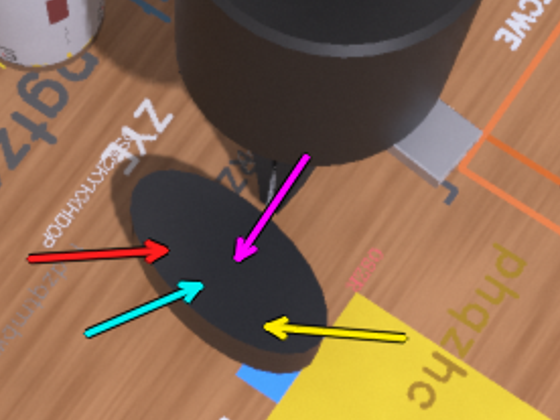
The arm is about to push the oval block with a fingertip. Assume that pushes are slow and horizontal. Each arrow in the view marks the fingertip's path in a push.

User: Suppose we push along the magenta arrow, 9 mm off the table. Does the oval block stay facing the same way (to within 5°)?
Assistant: Yes.
